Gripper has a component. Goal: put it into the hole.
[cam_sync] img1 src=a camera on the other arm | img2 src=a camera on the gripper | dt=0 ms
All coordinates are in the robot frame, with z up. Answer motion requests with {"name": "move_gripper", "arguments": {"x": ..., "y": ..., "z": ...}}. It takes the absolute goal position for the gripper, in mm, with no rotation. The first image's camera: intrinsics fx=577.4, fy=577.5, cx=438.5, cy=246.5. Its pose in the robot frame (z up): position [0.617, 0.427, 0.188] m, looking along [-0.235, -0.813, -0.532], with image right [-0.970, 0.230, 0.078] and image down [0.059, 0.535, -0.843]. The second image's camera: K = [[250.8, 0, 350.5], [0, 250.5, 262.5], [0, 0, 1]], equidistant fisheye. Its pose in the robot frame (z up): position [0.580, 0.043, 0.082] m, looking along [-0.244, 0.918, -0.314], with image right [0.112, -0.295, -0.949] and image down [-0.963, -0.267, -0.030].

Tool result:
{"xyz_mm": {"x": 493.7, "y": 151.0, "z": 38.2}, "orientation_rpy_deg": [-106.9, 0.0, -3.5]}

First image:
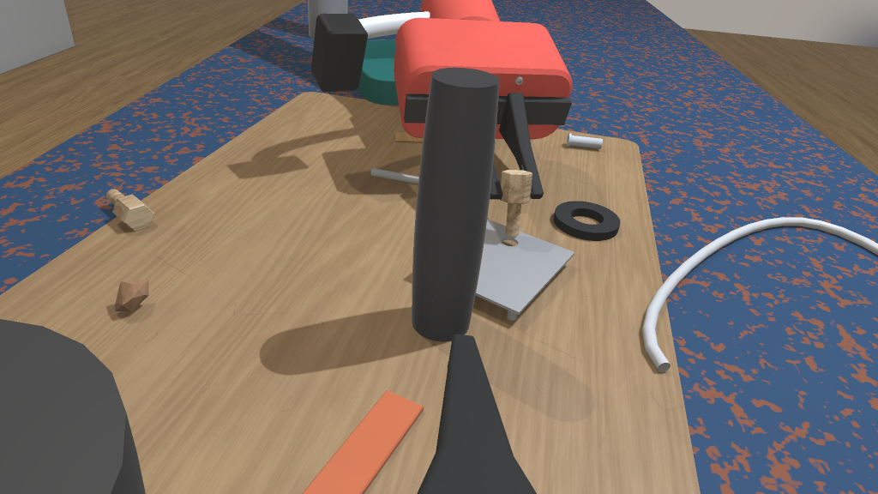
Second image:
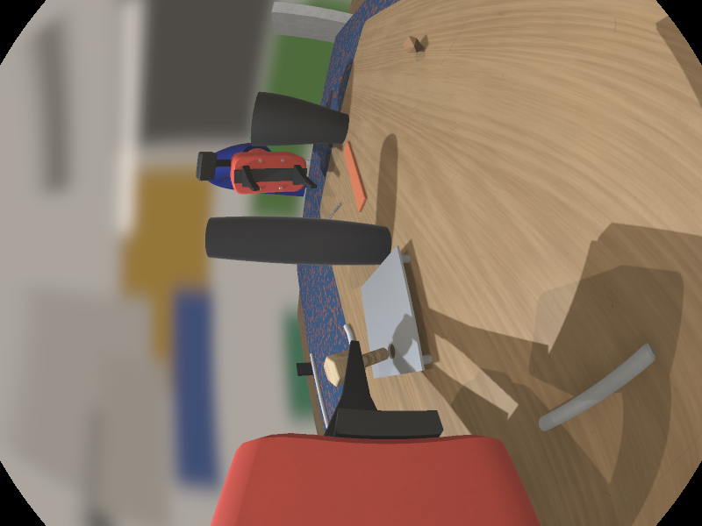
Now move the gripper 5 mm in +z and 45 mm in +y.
{"name": "move_gripper", "arguments": {"x": 493.7, "y": 196.0, "z": 43.2}}

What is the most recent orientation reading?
[-106.9, 0.0, -3.5]
